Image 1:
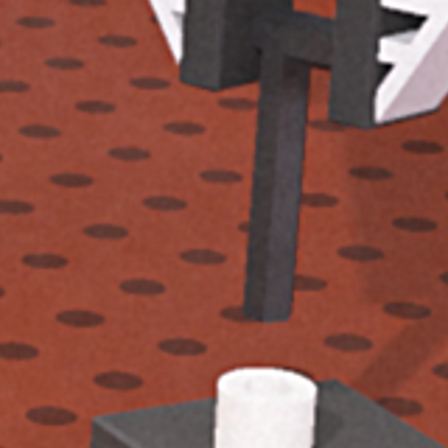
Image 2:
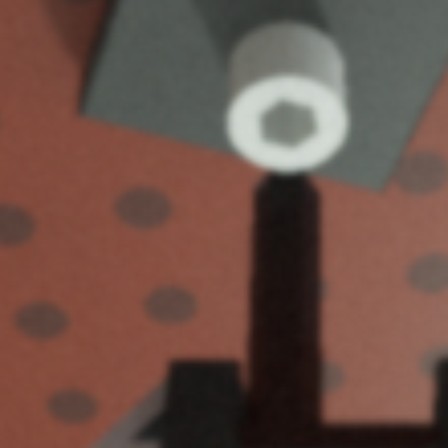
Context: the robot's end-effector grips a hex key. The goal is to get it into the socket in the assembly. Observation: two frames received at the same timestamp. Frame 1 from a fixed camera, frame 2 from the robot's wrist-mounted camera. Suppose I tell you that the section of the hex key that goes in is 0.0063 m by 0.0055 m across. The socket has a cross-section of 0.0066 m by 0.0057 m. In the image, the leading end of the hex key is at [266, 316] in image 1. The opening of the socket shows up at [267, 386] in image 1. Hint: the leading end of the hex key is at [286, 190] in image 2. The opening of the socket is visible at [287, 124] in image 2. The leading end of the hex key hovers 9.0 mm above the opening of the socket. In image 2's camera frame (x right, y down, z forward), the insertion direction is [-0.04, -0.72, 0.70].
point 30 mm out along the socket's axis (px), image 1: [282, 147]
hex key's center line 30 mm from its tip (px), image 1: [285, 69]
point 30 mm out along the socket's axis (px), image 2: [295, 351]
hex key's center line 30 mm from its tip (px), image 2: [283, 423]
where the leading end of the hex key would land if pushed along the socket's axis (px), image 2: [284, 129]
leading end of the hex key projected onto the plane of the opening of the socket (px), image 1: [262, 387]
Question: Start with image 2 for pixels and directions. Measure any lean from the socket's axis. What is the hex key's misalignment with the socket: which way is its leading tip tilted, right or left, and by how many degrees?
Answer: Right, 2 degrees
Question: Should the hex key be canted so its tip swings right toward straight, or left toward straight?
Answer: Left
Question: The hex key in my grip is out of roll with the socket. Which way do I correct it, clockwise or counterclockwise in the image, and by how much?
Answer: Clockwise, by 20°.
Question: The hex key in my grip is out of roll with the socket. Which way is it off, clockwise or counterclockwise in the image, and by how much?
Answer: Counterclockwise, by 20°.
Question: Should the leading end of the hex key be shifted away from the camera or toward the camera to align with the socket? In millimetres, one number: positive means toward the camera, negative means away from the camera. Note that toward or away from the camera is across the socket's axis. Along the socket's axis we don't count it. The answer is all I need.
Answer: +0.6
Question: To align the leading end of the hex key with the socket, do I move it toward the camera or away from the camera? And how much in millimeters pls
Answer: toward, 0.6 mm
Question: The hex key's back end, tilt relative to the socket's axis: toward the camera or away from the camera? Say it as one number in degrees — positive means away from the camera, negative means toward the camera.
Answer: -3
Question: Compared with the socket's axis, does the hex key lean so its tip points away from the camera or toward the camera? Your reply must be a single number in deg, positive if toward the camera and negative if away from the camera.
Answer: -3
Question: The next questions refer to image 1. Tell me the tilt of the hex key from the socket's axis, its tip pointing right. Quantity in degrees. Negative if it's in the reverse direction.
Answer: -1
